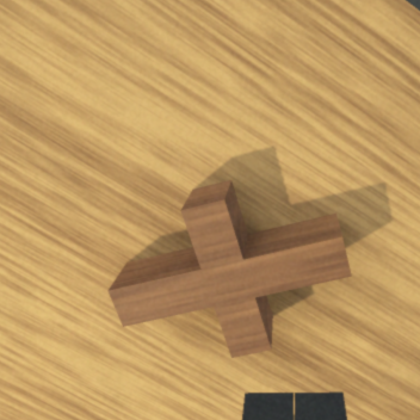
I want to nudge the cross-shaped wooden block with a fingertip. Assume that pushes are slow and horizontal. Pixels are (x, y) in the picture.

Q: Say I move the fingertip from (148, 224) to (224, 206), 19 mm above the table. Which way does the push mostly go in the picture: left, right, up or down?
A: right

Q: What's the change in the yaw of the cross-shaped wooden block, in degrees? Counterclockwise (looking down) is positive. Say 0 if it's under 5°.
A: -26
